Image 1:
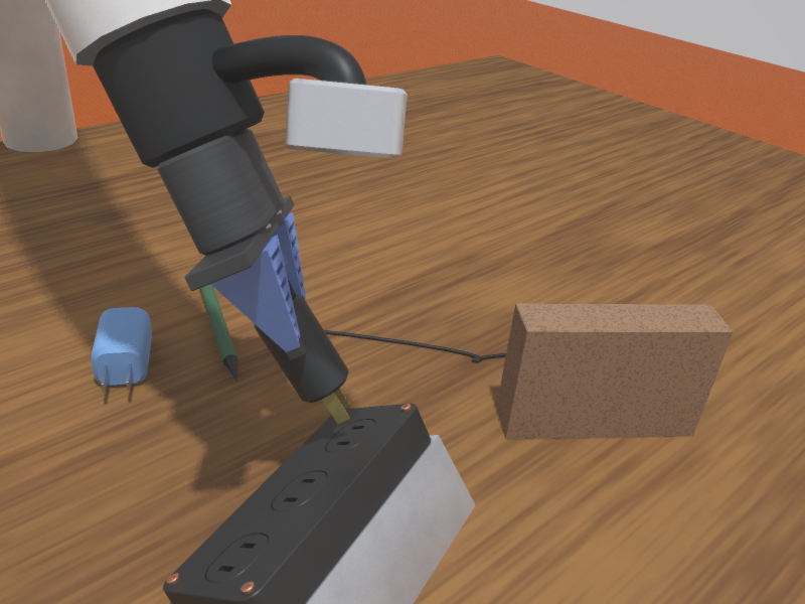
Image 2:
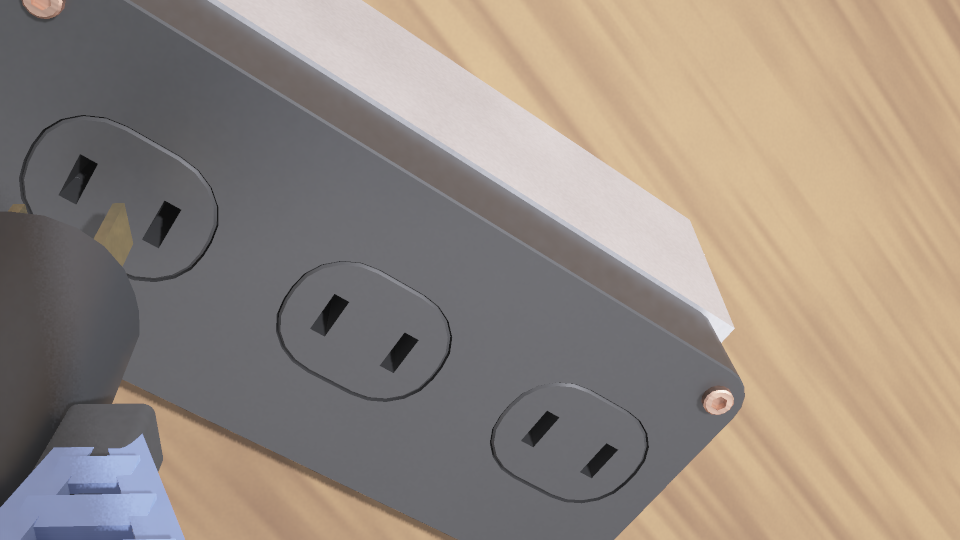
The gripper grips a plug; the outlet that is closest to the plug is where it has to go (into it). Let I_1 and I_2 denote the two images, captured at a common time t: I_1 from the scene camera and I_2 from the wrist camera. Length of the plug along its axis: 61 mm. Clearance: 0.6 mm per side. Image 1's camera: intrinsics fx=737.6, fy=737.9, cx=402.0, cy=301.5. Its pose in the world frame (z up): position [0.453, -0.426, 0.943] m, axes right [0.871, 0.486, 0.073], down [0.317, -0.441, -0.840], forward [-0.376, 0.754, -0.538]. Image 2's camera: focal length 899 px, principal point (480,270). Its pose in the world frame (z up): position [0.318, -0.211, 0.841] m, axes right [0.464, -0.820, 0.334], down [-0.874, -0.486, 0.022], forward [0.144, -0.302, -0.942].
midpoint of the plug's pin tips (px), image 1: (345,415)
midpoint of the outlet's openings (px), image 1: (350,435)
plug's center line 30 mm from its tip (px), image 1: (312,364)
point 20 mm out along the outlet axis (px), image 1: (333,399)
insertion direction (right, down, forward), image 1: [0.38, 0.88, 0.27]
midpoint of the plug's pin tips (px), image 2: (75,222)
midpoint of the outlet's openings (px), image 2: (120,202)
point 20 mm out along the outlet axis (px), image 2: (71,266)
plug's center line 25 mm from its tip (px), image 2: (6,339)
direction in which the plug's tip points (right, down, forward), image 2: [-0.07, -0.56, 0.82]
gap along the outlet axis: 9 mm
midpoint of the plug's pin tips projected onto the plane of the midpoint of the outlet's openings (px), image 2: (97,196)
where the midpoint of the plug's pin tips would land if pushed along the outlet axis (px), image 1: (352,431)
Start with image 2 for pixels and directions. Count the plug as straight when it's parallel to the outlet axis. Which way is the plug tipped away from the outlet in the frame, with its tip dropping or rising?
rising
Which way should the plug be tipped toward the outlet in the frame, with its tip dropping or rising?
dropping
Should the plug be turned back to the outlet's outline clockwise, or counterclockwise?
clockwise
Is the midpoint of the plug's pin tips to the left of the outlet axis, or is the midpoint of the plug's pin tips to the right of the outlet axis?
left
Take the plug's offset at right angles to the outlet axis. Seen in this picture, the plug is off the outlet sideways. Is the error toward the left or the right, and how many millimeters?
Toward the left, 3 mm
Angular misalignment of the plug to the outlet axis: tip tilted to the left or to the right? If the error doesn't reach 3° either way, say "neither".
neither
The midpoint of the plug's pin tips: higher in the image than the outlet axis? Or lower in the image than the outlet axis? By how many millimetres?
higher, 1 mm
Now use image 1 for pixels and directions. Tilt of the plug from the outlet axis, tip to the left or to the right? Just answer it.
right
